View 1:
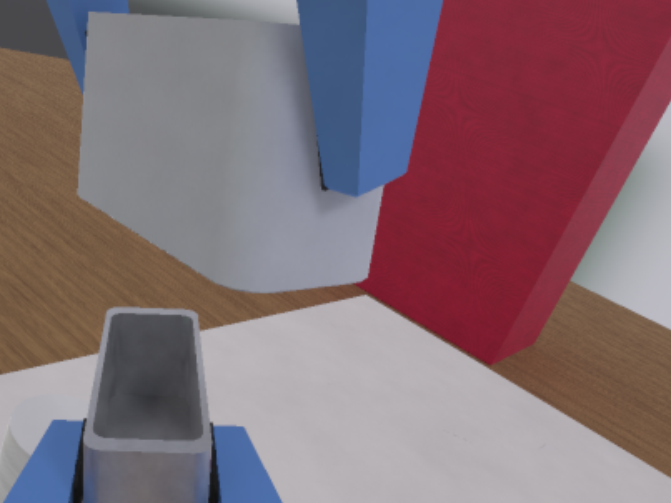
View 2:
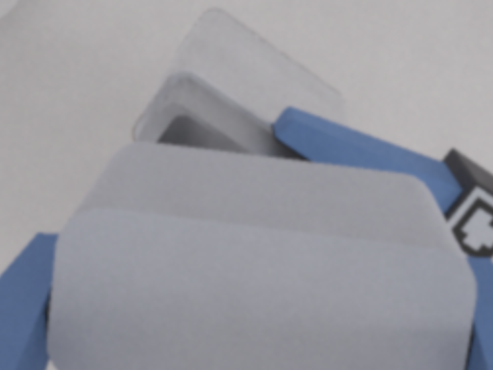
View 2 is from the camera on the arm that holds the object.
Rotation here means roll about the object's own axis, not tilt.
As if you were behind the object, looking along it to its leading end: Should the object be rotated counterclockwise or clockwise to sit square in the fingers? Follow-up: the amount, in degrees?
Counterclockwise, 4°

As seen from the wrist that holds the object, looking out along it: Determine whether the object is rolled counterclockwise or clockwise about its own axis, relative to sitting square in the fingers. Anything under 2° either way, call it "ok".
Clockwise
